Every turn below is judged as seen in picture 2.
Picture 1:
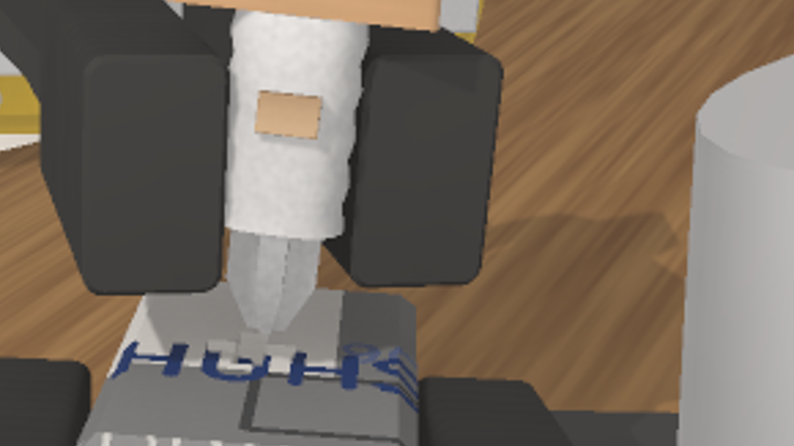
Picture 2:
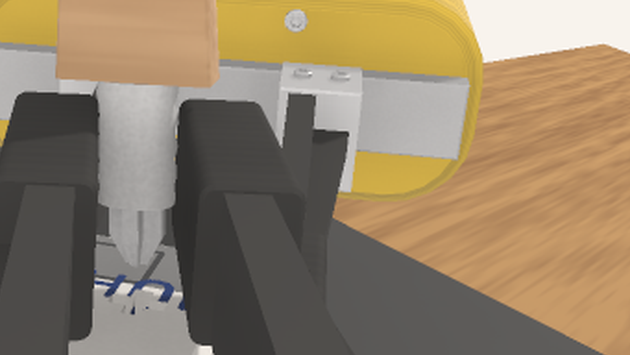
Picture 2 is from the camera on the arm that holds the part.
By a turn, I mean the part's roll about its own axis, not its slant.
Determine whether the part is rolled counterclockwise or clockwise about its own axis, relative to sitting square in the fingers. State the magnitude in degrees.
Clockwise, 17 degrees

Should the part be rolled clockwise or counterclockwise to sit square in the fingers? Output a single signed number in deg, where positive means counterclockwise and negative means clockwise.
+17
